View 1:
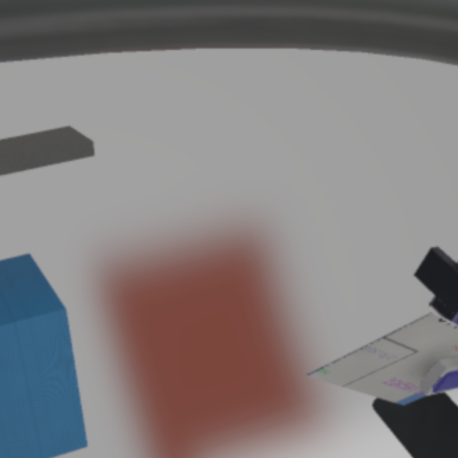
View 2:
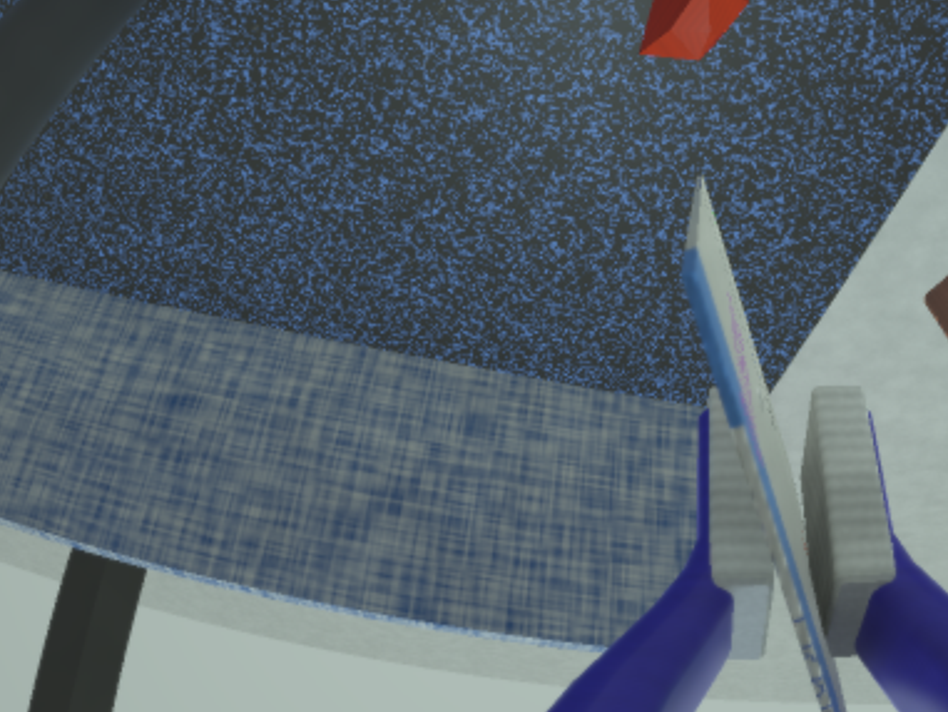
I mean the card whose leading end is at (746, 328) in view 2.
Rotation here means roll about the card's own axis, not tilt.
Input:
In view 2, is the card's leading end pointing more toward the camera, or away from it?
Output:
Away
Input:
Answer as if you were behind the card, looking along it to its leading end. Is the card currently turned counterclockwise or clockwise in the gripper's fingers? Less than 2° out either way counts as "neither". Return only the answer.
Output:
Counterclockwise
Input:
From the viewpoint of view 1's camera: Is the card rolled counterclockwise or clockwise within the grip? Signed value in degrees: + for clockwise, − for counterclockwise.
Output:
17.0
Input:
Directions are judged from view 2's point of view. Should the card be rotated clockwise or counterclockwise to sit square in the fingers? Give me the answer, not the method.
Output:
Clockwise
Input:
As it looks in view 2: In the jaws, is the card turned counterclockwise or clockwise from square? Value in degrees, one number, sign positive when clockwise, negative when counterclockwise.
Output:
-17.0
